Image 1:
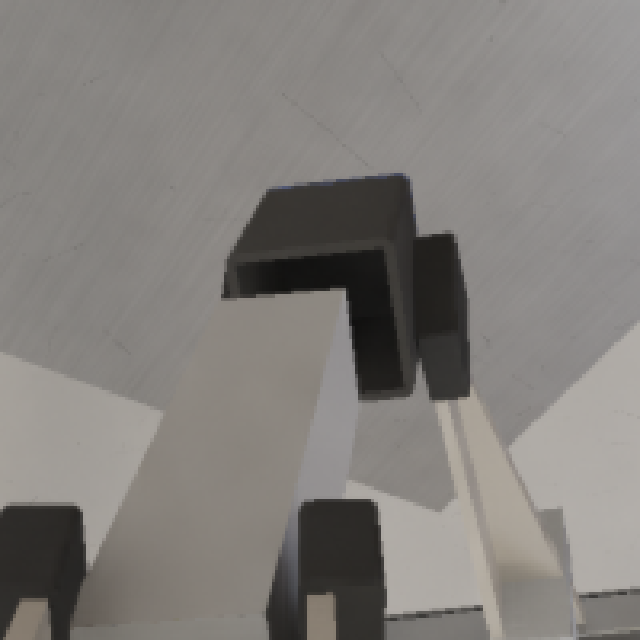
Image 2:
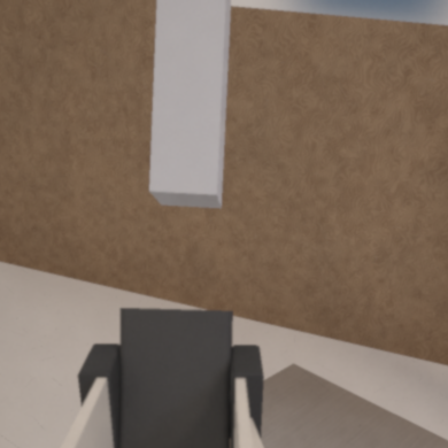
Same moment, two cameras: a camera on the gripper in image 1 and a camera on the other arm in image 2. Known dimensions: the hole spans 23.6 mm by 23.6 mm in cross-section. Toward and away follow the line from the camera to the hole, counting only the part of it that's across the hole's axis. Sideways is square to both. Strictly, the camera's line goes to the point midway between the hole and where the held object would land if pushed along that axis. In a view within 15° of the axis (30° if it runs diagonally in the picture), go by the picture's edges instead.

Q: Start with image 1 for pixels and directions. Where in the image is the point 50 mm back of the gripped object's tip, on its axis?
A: (239, 516)
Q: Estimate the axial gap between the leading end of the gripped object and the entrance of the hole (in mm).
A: 30 mm
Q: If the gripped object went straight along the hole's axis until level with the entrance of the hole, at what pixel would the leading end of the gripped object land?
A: (316, 286)
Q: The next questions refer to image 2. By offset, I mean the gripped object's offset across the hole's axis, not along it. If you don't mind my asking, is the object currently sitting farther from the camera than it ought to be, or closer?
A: farther
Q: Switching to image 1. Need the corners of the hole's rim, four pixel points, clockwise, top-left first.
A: (234, 264), (384, 247), (404, 388), (261, 403)
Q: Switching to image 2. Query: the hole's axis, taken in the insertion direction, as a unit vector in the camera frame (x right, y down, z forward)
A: [-0.03, 1.00, 0.06]
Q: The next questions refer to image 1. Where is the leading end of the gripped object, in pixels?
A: (290, 353)
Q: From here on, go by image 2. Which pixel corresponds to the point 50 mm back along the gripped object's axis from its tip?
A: (195, 10)
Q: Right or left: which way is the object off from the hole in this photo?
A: It's off to the right.
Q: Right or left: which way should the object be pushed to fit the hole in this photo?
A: It should be pushed to the left.
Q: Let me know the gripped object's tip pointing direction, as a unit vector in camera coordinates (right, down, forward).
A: [-0.05, 1.00, 0.06]
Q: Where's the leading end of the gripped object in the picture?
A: (187, 200)
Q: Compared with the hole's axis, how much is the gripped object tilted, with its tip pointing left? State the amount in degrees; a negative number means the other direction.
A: +1
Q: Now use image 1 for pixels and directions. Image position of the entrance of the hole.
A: (321, 327)
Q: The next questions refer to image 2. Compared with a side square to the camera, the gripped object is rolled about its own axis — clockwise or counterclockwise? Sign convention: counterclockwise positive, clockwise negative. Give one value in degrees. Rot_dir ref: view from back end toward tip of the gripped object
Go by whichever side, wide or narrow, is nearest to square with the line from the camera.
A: -8
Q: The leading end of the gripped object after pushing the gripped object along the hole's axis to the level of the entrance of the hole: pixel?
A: (185, 309)
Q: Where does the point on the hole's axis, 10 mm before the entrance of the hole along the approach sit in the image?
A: (182, 271)
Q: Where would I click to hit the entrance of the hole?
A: (181, 309)
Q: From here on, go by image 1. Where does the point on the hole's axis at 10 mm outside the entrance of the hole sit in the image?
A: (313, 349)
